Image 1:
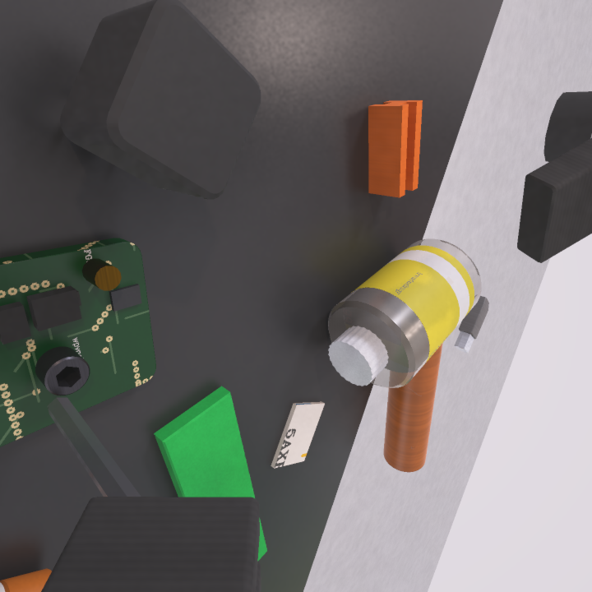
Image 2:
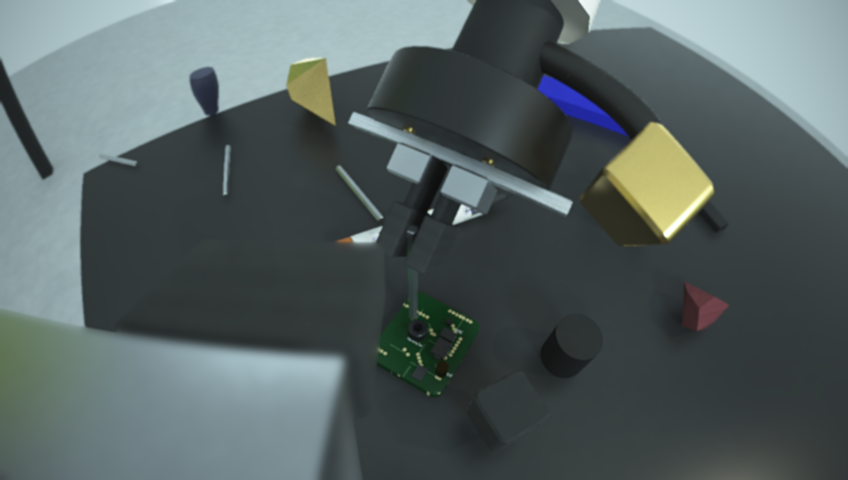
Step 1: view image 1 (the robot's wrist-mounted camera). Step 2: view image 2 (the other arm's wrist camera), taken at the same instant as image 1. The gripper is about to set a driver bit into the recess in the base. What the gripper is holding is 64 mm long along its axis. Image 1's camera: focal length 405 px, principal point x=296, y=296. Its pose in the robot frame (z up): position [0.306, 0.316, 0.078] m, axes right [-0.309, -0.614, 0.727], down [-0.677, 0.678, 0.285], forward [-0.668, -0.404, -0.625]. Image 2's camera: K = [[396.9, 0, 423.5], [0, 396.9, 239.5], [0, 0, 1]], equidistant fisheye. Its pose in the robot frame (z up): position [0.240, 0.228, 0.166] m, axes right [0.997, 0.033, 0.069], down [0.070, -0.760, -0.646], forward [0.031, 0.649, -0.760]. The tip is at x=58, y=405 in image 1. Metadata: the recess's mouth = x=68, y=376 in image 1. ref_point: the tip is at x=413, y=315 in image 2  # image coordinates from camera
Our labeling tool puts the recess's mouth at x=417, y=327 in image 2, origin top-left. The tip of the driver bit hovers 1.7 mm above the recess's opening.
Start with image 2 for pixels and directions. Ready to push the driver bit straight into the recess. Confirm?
No. Tilt the driver bit's tail end 3.3° to the right and 2.3° toward the viewer, pivoting on its tip. Move the driver bit 2.9 mm to the right and 5.7 mm toward the viewer. Then guide it straight in.
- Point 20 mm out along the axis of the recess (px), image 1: x=105, y=417
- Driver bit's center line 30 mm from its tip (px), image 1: x=116, y=488
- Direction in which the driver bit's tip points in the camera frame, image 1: [-0.72, -0.35, 0.60]
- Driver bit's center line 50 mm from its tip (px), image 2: x=412, y=251
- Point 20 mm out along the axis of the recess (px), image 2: x=420, y=307
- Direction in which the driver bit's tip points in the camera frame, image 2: [-0.02, 0.68, 0.73]
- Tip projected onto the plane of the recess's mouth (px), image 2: x=413, y=317
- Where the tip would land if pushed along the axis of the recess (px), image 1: x=55, y=401
